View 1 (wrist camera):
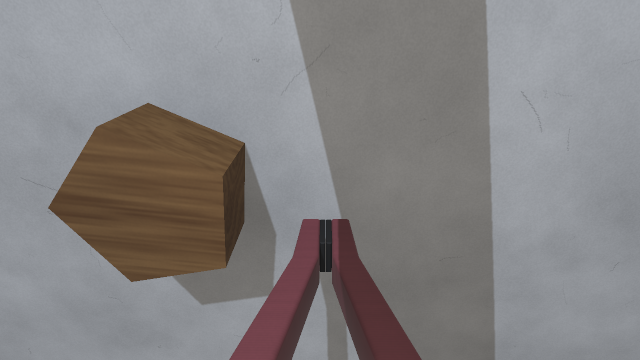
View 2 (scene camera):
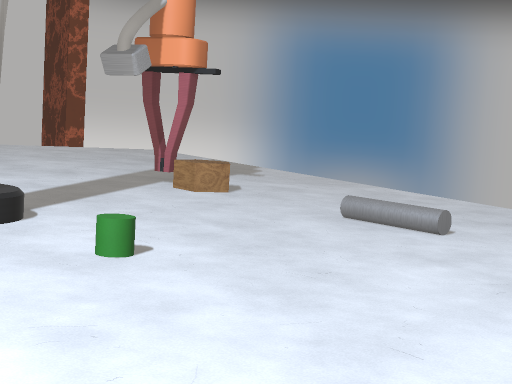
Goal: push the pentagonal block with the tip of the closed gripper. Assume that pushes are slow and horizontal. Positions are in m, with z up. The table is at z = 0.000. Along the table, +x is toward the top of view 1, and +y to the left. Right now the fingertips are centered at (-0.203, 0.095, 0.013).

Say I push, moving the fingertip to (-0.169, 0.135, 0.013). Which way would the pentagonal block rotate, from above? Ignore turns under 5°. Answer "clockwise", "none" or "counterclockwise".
counterclockwise
